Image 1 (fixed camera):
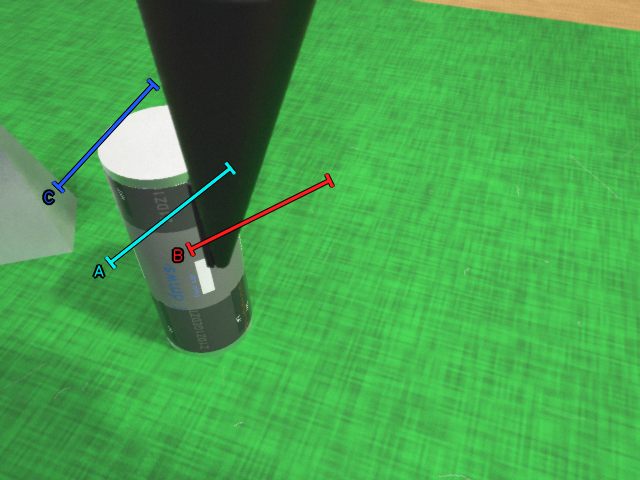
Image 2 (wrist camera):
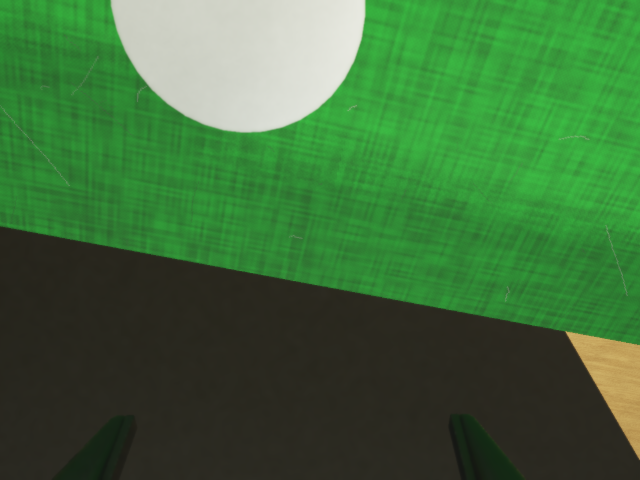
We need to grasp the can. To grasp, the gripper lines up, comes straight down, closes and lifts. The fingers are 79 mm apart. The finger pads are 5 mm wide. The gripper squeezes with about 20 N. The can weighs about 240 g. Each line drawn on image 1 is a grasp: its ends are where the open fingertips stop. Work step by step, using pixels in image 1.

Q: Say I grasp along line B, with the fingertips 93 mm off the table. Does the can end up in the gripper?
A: Open fingertips: [190, 249] and [329, 180]
Way in: a finger hits the can at [167, 177].
Answer: No
